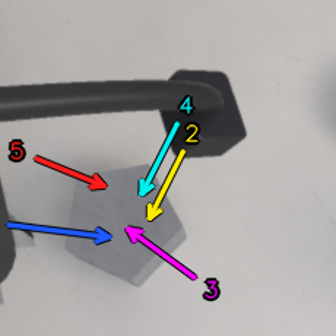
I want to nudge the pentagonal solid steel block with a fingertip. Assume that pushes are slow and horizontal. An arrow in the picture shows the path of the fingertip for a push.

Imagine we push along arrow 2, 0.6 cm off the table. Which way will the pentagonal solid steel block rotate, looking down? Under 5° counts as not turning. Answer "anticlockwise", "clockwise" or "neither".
clockwise

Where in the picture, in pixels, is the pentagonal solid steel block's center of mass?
(125, 225)

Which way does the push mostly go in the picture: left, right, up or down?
down

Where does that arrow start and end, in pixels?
From (183, 151) to (149, 218)
